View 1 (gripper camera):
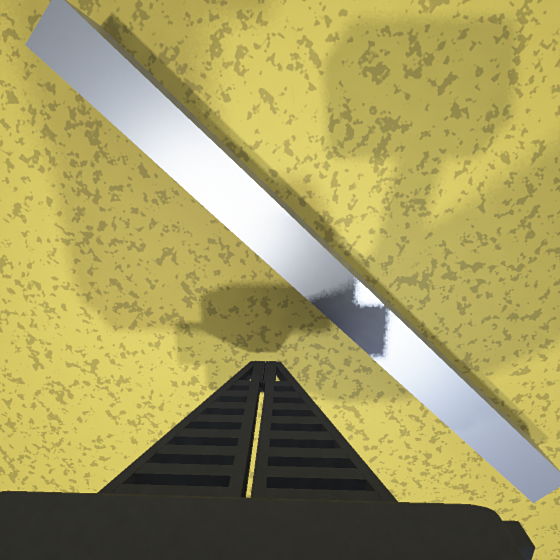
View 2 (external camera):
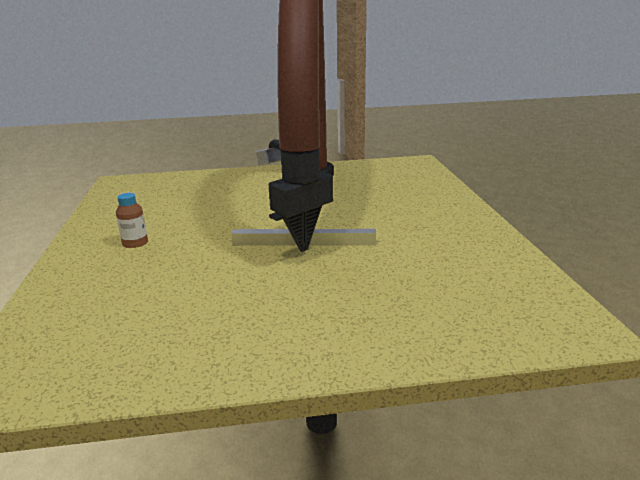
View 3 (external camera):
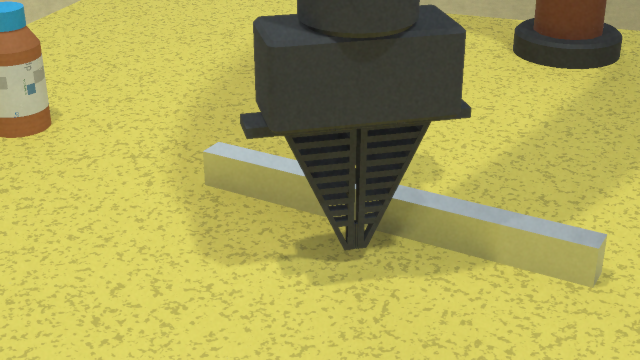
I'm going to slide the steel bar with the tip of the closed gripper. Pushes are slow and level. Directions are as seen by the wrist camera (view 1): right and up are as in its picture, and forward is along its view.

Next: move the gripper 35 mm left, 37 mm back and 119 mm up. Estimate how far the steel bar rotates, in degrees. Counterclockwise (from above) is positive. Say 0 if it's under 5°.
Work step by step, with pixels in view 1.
The push goes from [265, 365] to [146, 3].
In view 1, it goes mostly up.
The center of mass is at [339, 289].
The push's line passes left of the center of mass.
Pushing up, left of the center of mass, turns it clockwise.
Answer: -14
